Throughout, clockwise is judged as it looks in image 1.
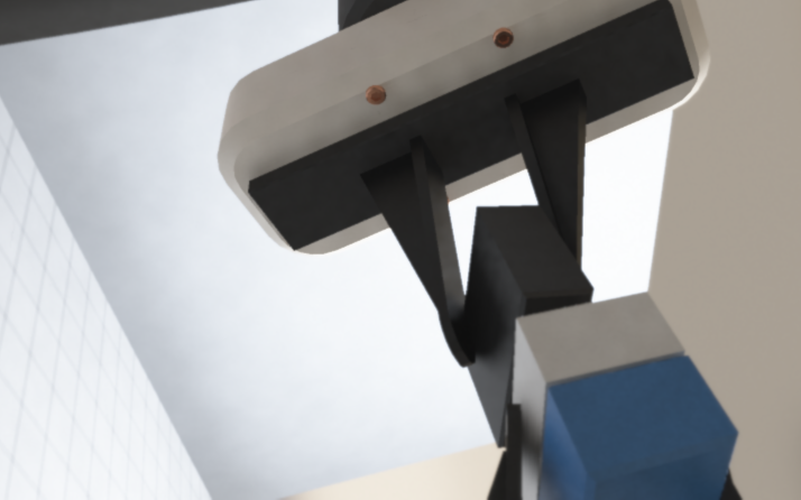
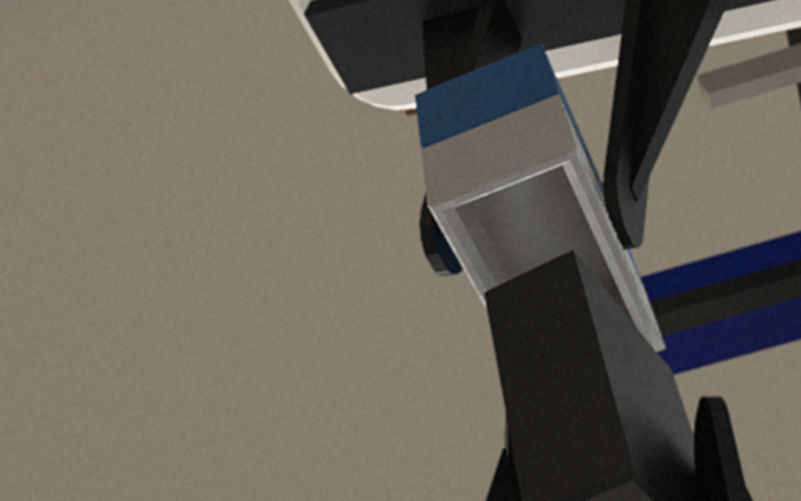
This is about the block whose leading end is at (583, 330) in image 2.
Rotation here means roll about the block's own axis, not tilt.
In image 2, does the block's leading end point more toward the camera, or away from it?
Away
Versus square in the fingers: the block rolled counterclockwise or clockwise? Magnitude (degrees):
31° clockwise
